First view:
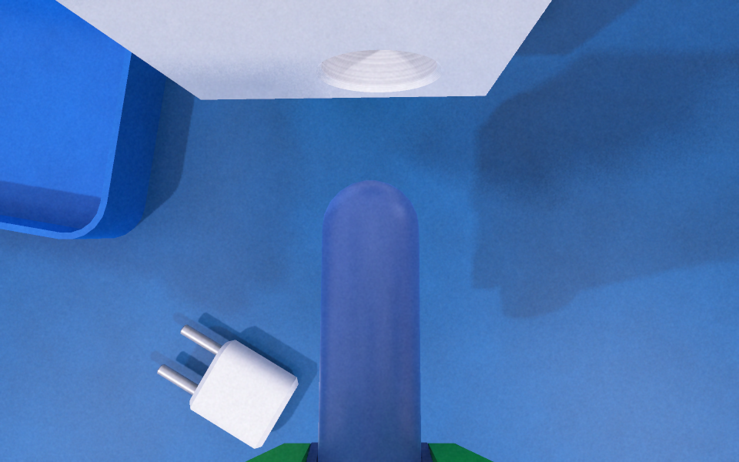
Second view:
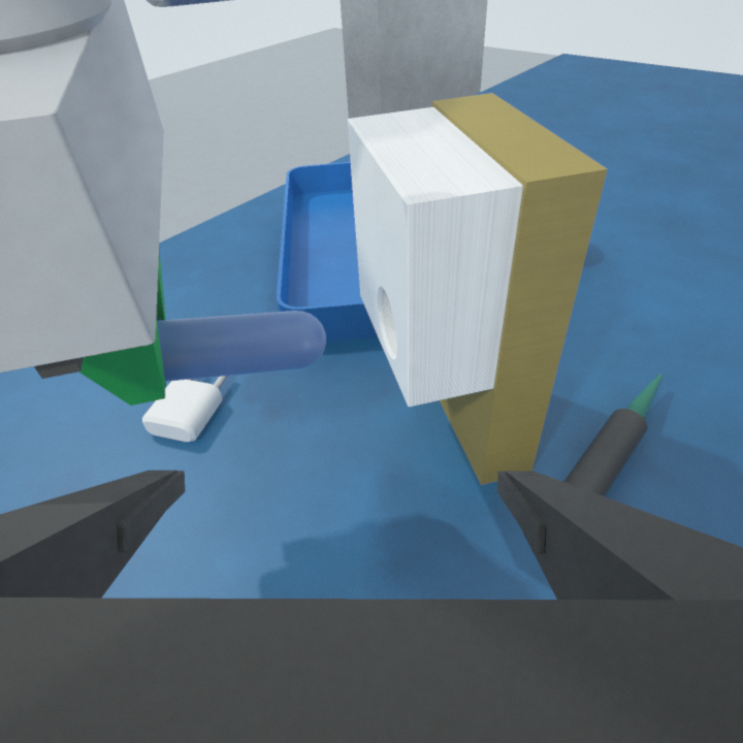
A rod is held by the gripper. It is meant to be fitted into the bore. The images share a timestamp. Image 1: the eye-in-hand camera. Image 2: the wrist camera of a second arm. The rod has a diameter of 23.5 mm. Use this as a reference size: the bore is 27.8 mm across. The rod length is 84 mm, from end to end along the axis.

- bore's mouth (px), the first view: [379, 73]
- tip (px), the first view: [370, 182]
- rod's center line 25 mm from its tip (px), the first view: [370, 284]
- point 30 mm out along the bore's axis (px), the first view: [379, 198]
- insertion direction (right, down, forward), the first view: [0.00, -1.00, 0.00]
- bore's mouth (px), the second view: [386, 323]
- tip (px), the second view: [325, 337]
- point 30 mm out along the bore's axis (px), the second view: [314, 337]
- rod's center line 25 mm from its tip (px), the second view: [263, 342]
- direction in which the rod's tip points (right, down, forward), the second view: [0.97, -0.10, 0.23]
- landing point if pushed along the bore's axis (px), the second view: [385, 325]
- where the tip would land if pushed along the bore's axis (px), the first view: [370, 77]

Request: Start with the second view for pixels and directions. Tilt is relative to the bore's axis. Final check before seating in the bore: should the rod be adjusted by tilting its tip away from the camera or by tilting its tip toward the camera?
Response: It should be adjusted by tilting its tip 5° toward the camera.

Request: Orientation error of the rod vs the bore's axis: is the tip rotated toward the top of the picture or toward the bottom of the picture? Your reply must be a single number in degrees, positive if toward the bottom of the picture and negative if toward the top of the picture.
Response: 6

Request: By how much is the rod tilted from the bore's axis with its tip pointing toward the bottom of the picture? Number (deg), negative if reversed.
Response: 6

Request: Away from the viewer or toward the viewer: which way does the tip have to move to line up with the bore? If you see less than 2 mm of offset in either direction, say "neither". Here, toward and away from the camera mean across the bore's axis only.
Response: toward

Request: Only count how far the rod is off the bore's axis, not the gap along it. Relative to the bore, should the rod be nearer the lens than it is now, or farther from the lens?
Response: Nearer

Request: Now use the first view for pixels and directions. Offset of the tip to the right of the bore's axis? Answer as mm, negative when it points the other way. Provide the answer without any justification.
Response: -2

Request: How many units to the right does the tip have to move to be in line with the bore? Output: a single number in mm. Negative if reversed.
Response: 2
